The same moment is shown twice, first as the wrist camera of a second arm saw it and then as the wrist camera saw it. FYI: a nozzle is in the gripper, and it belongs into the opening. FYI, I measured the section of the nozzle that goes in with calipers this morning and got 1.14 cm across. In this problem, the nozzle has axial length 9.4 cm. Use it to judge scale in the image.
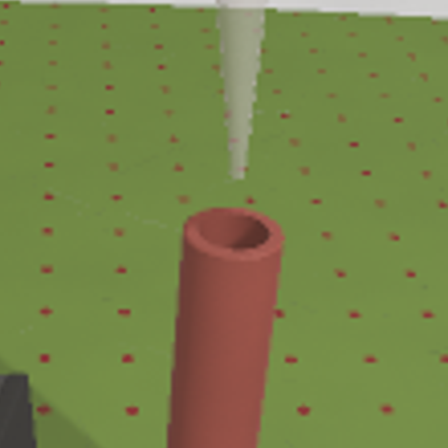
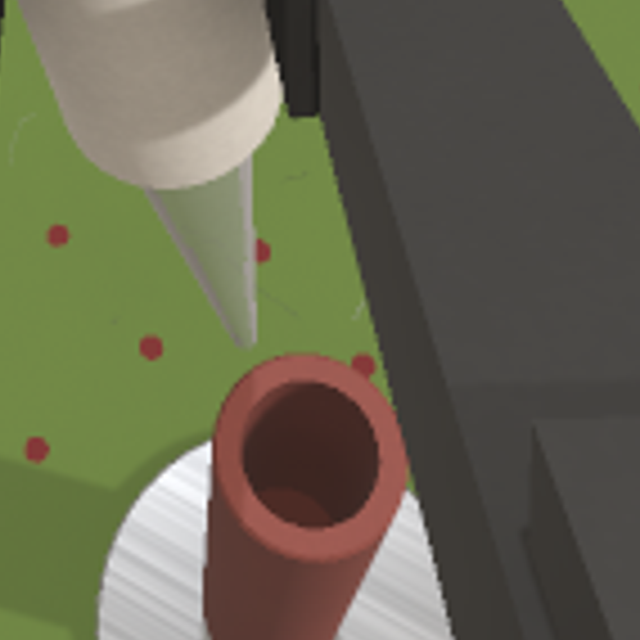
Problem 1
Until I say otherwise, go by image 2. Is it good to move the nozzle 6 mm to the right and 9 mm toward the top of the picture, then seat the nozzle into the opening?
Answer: No. That move goes the wrong way. Tilt the nozzle's top 8 degrees to the right and 6 degrees toward the bottom of the picture, pivoting on its lower end. Shift the nozzle 6 mm to the right and 9 mm toward the bottom of the picture. Then guide it straight in.
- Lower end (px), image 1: (237, 177)
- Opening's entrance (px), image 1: (233, 230)
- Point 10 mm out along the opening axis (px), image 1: (238, 181)
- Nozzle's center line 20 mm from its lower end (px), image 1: (239, 72)
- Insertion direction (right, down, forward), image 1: [-0.07, 0.86, 0.51]
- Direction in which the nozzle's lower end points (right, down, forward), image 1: [-0.01, 0.93, 0.37]
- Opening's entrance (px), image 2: (309, 452)
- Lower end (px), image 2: (244, 337)
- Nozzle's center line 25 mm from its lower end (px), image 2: (210, 218)
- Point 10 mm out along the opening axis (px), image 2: (316, 425)
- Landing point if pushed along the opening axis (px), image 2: (243, 352)
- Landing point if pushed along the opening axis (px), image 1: (235, 202)
